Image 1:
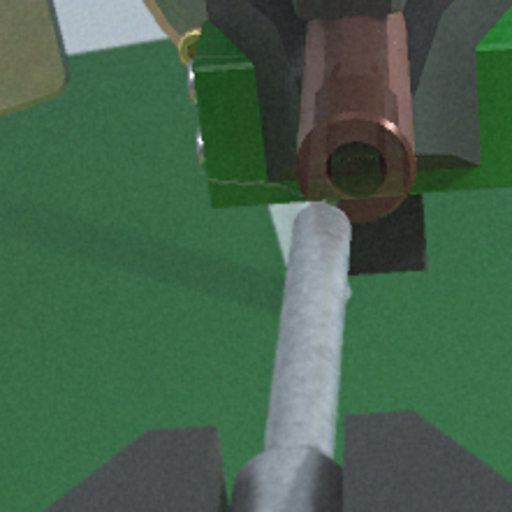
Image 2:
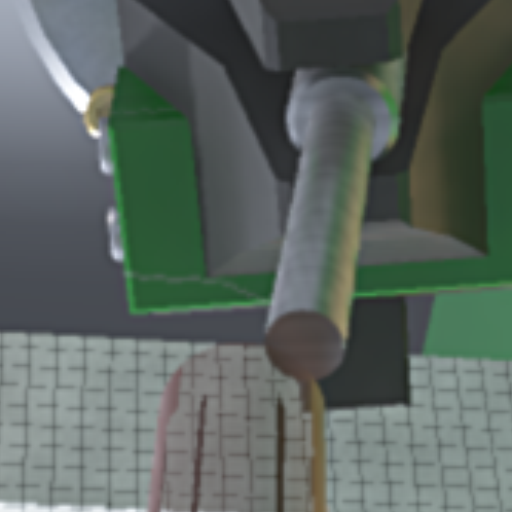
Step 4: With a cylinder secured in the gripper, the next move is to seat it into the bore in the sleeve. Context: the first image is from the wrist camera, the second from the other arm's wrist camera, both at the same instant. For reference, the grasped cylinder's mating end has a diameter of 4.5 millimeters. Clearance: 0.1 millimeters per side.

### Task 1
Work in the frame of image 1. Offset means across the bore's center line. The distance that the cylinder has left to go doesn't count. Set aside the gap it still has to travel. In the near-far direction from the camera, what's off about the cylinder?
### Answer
It's too far from the camera.
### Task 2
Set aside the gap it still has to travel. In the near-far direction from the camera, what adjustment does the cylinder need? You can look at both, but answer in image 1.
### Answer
Move it nearer the camera.
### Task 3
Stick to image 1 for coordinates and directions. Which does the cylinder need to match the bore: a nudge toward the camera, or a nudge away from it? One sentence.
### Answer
It needs a nudge toward the camera.
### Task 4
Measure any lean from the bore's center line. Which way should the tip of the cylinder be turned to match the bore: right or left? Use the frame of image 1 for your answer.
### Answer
Left
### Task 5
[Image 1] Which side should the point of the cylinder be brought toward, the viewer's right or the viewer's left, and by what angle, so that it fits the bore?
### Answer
The viewer's left, 2°
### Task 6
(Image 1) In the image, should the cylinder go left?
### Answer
No
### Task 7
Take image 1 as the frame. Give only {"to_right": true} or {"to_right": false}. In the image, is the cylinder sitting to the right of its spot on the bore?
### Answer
{"to_right": false}
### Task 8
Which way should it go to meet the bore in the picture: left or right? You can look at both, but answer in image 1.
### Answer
Right
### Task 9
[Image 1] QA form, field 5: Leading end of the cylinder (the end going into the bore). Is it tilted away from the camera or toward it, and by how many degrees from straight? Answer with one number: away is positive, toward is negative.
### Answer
-5°
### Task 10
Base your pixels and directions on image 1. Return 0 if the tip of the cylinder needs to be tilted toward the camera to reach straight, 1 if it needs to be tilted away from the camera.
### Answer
1
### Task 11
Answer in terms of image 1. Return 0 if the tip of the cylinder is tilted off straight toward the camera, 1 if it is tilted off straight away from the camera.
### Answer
0
